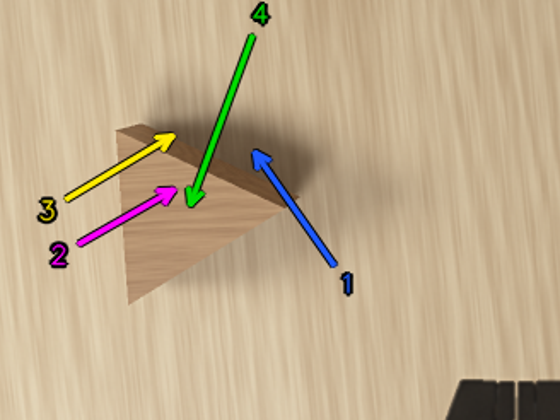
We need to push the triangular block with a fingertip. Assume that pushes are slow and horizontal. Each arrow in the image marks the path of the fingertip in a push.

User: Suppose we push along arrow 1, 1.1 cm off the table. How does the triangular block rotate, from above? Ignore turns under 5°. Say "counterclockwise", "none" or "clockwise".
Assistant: counterclockwise
